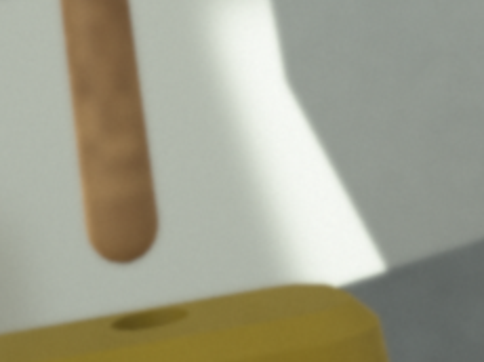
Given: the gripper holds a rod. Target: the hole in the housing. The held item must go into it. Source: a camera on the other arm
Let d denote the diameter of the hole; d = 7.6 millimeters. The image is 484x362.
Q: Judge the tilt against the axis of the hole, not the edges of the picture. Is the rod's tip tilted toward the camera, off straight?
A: No.

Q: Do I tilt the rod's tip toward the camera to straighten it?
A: Yes.

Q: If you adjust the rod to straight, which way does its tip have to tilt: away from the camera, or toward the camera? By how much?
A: Toward the camera, 5 degrees

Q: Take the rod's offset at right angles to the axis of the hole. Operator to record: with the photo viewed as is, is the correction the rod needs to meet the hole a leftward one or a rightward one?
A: Rightward
